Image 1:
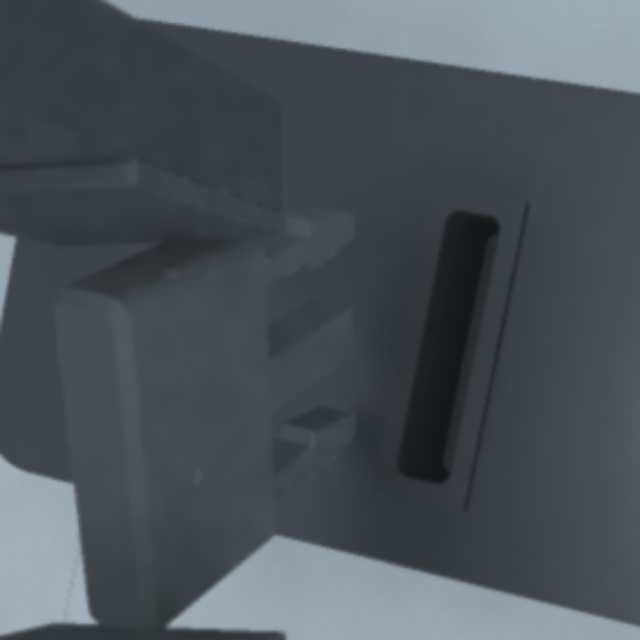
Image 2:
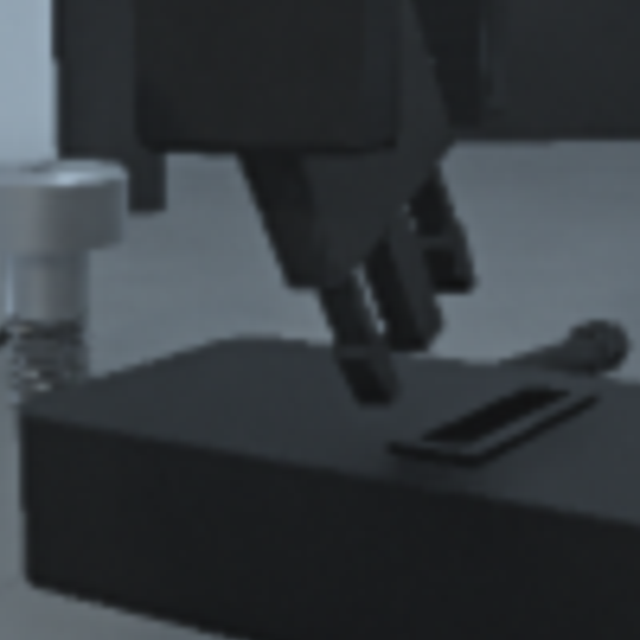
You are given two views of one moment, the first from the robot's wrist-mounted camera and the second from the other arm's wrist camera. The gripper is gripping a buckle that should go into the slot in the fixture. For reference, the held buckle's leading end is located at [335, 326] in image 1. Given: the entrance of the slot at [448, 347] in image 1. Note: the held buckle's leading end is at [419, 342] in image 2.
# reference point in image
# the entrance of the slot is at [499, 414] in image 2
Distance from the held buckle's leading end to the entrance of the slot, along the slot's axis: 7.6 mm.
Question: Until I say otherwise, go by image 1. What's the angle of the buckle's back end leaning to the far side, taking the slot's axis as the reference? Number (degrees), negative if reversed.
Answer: 7
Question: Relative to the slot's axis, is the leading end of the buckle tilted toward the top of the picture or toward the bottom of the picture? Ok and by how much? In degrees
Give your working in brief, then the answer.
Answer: Leading end at [335, 326]
30 mm back along its center line: [162, 438]
If it were straight, that would be at [204, 298]
The difference has a component of 147.7 px toward the bottom of the picture
At about 11.48 px/mm, that's 147.7 / 11.48 = 12.9 mm
Its back end leans asin(12.9 / 30) = 25° that way, so its leading end points toward the top of the picture
Final answer: 25° up
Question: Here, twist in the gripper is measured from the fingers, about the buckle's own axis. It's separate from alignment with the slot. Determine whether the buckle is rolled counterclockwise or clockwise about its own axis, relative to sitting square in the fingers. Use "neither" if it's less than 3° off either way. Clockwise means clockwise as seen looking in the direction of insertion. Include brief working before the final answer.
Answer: Across its leading end, its midline runs from [333, 210] to [336, 433]
Square in the fingers, that would run from [307, 208] to [361, 436]
So it's rolled about 14° clockwise
Final answer: Clockwise
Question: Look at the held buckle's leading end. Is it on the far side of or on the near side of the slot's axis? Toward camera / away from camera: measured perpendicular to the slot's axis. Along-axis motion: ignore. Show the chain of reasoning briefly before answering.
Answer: Image 1: leading end at [335, 326], slot at [448, 347]
Image 2: leading end at [419, 342], slot at [499, 414]
Let g be the gap along the axis, d the offset away from image 1's camera, and s the offset downward in image 1
s ≈ 0.2 mm
In image 1 it looks 12.3 mm out along the axis: 0.3 g + 0.95 d = 12.3
In image 2 it looks 8.4 mm out along the axis: 0.97 g + 0.11 d - 0.23 s = 8.4
Solving: g = 7.5 mm, d = 10.6 mm
Final answer: Far side
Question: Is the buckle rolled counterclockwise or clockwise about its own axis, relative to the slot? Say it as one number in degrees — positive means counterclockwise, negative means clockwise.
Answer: 0
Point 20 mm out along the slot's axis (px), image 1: [387, 334]
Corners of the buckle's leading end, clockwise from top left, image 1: [313, 206], [354, 213], [355, 437], [318, 428]
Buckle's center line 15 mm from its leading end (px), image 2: [383, 236]
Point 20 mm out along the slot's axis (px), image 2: [503, 245]
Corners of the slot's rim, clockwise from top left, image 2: [413, 439], [527, 385], [575, 391], [466, 447]
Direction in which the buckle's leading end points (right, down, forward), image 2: [0.35, 0.80, 0.48]
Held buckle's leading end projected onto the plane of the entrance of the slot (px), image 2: [418, 403]
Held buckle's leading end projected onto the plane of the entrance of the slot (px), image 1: [360, 331]
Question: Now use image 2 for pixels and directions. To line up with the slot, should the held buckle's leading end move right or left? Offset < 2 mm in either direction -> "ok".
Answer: Right
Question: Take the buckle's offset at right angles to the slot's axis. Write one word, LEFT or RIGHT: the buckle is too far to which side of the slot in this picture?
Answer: LEFT
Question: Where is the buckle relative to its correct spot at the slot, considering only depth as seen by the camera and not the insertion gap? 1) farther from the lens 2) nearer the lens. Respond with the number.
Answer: 1
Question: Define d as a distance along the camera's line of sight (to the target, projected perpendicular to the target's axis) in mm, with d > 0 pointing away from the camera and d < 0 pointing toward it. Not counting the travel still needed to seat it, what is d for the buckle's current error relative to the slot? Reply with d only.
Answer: 4.5
